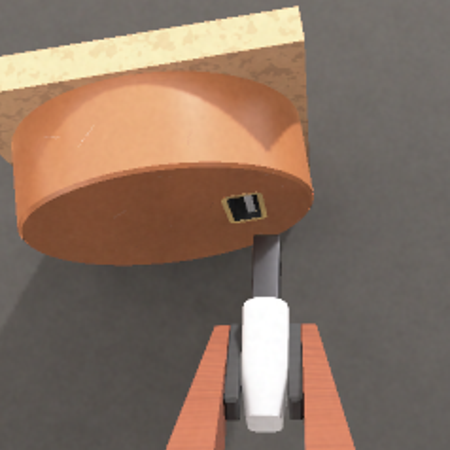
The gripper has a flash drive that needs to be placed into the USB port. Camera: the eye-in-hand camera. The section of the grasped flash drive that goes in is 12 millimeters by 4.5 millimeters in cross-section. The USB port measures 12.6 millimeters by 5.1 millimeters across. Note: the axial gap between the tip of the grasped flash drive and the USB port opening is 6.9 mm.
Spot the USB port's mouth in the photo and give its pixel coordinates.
(245, 208)

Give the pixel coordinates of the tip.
(267, 249)

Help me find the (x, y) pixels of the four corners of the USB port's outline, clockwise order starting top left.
(225, 199), (256, 193), (262, 217), (234, 221)

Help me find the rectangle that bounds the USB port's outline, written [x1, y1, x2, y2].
[225, 193, 262, 221]

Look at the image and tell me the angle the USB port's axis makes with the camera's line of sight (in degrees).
71

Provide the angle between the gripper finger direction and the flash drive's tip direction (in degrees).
31

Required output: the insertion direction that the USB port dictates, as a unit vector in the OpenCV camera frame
[-0.16, -0.95, 0.25]

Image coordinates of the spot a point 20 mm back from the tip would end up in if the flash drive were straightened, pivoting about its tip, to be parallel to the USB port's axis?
(286, 363)

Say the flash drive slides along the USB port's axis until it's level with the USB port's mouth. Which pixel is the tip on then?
(261, 212)

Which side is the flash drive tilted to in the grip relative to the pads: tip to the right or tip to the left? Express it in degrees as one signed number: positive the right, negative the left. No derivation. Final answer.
1

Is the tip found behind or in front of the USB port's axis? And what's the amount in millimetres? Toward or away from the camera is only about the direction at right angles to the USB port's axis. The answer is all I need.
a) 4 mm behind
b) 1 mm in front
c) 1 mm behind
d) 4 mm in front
a

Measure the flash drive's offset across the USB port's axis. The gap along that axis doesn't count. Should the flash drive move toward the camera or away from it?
toward

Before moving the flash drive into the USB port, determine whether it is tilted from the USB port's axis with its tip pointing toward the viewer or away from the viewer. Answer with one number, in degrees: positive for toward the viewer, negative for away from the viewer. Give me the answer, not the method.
-11

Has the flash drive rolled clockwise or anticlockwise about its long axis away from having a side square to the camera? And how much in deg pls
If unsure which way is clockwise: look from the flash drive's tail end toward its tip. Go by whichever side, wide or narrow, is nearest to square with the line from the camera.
3° anticlockwise

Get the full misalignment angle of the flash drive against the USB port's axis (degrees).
14
